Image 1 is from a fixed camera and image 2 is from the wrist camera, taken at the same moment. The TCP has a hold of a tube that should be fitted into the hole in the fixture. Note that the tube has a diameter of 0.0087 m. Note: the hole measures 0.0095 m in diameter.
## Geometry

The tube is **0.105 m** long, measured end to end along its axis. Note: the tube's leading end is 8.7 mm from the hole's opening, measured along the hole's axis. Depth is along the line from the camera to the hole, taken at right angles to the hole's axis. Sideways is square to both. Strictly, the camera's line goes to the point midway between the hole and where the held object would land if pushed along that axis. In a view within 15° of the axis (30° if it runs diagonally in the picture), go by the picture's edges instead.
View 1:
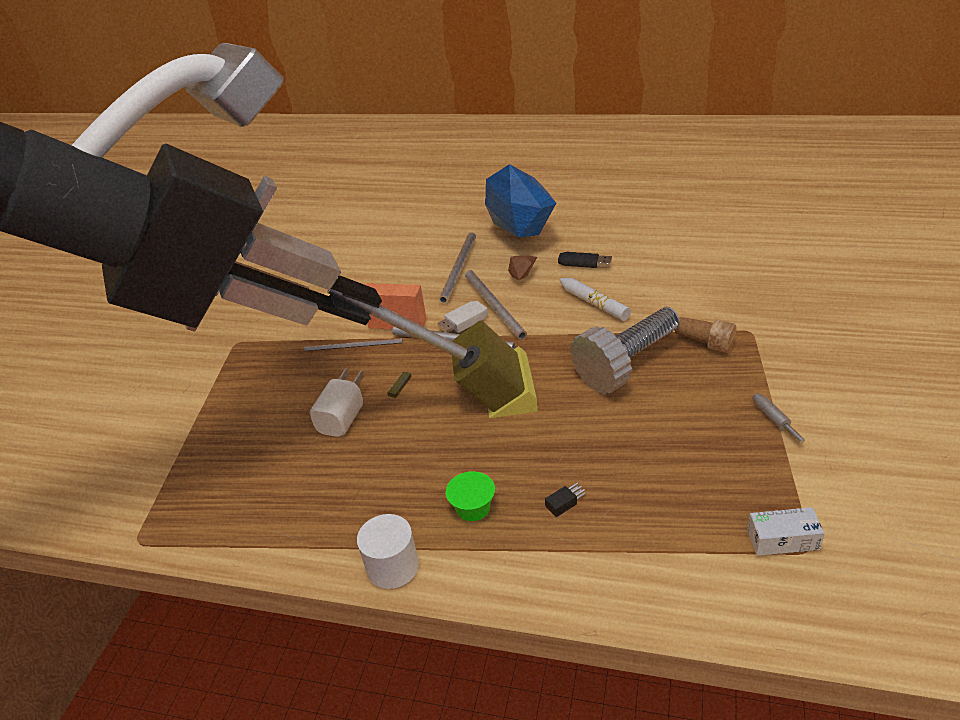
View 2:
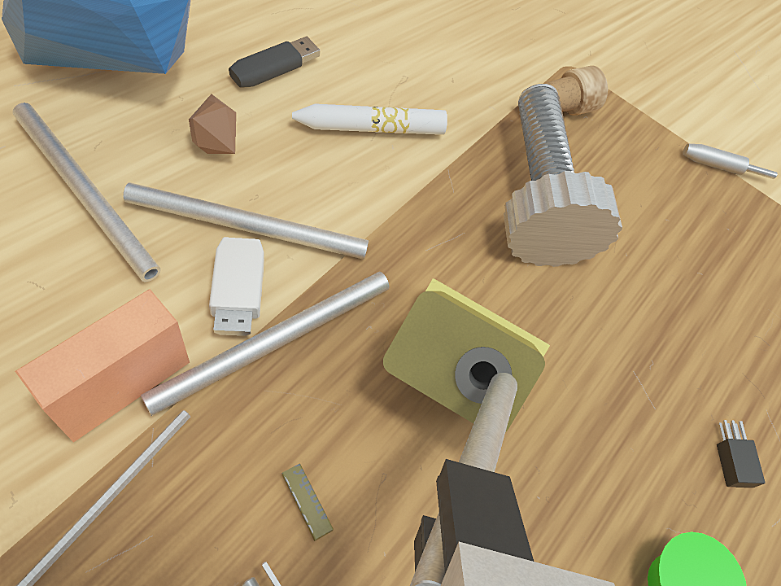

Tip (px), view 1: (463, 354)
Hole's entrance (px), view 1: (468, 356)
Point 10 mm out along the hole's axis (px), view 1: (459, 348)
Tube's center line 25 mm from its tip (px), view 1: (433, 339)
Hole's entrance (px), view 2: (483, 375)
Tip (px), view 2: (503, 385)
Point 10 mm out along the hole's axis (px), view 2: (482, 379)
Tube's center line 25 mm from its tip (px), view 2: (493, 416)
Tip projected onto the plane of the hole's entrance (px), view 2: (503, 381)
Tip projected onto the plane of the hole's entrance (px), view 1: (471, 360)
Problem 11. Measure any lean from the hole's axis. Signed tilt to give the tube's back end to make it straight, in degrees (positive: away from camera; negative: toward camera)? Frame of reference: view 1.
-6°
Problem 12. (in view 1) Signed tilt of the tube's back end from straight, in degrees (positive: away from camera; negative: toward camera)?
+6°
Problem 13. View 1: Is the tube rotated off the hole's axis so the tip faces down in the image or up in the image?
Up
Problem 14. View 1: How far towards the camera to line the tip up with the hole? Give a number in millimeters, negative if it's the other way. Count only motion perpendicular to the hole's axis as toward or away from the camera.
-6.7
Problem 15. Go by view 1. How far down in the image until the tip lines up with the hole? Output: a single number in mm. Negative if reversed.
-1.4
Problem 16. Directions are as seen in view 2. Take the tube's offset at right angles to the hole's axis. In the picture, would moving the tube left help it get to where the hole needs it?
Yes
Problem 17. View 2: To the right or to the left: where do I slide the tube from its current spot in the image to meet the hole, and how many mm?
To the left, 6.6 mm
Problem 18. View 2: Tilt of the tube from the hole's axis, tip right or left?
Right
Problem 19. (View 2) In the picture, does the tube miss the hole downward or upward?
It misses downward in the picture.
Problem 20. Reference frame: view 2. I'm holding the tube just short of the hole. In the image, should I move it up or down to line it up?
up
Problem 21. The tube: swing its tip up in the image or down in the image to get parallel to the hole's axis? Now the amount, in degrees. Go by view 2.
12° down
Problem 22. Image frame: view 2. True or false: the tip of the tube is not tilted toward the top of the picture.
False
